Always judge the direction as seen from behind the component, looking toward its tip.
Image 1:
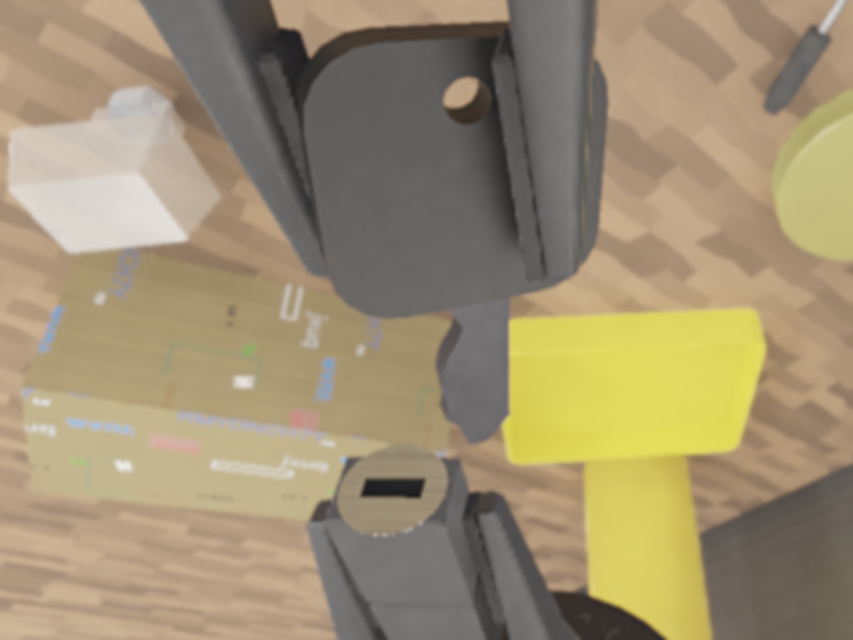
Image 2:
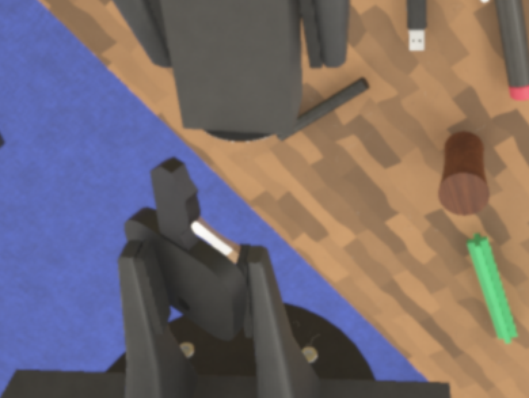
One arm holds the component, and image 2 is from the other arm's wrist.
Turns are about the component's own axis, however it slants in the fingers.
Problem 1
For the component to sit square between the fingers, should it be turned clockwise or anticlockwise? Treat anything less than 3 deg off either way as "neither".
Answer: Clockwise
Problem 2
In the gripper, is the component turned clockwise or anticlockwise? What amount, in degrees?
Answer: Anticlockwise, 29 deg
